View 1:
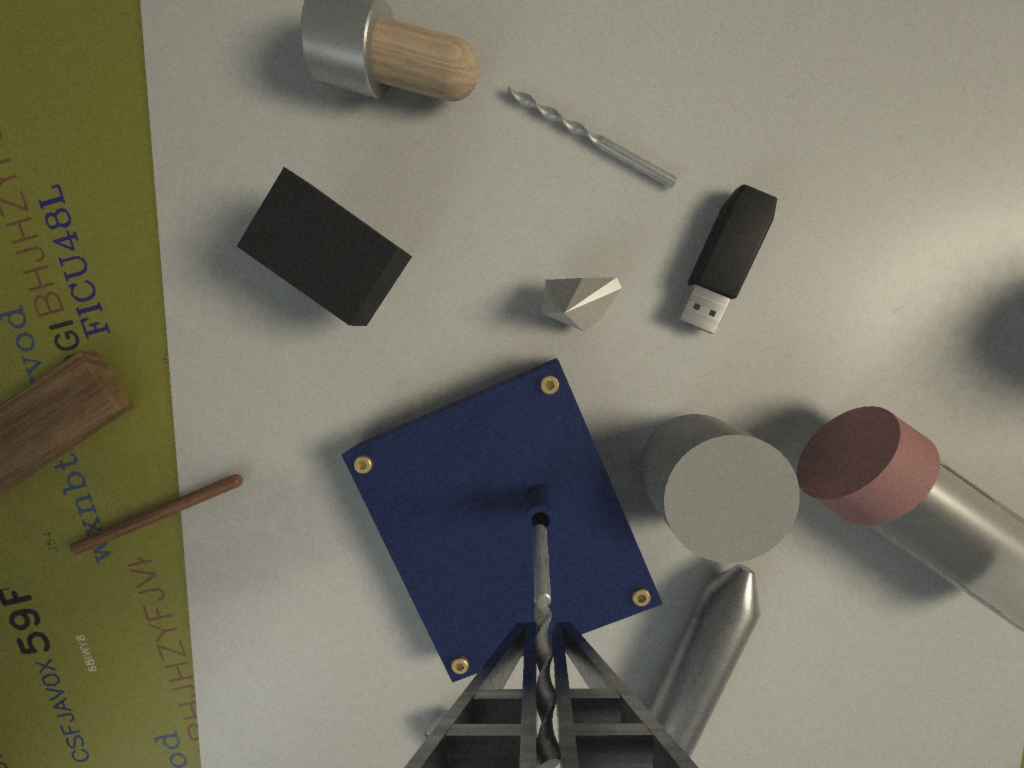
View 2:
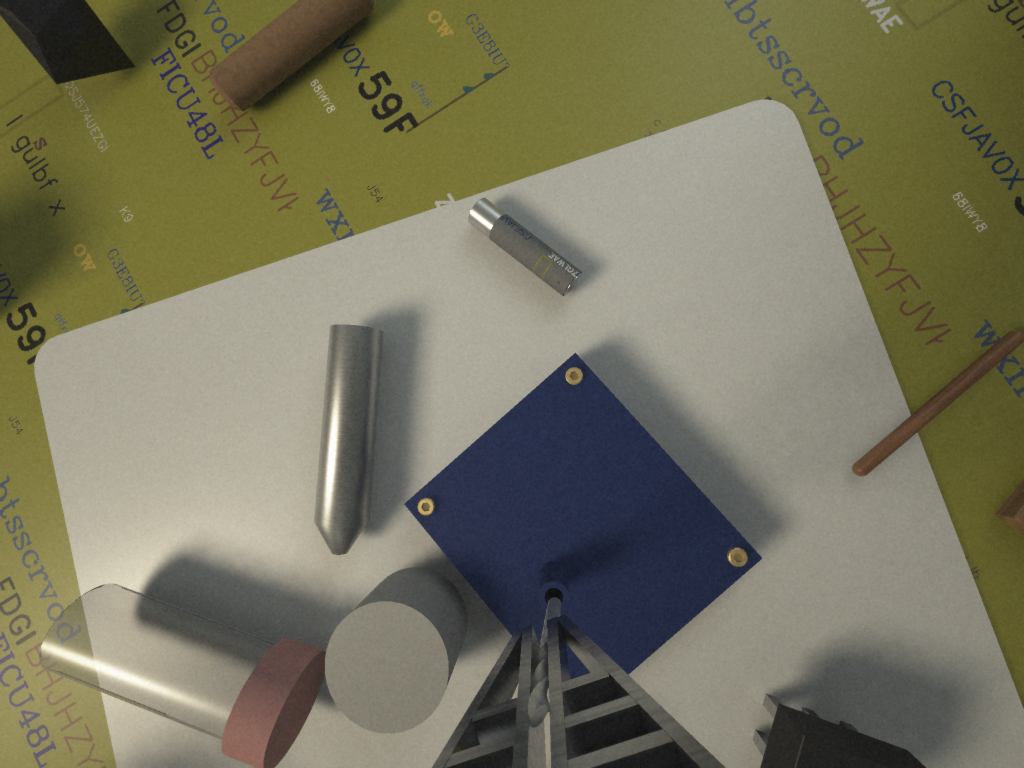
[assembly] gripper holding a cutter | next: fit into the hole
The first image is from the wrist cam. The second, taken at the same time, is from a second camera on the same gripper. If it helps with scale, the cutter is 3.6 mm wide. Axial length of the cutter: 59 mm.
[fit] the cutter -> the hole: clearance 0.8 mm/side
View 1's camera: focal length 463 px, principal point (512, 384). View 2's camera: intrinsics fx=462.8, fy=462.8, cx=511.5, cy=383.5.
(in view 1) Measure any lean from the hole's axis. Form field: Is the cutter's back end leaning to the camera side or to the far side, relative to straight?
The back end leans 7.9° to the far side.
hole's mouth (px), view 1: (540, 521)
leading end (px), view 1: (539, 529)
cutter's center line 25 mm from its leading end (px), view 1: (542, 595)
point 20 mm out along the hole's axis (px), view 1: (541, 556)
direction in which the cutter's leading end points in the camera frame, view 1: [0.04, -0.26, 0.97]
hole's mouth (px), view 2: (553, 597)
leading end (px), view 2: (554, 604)
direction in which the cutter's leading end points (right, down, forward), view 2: [0.13, 0.20, 0.97]
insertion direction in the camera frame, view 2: [0.08, 0.07, 0.99]
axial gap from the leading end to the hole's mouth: 5 mm
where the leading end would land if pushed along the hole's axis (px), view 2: (554, 596)
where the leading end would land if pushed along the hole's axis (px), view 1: (539, 521)
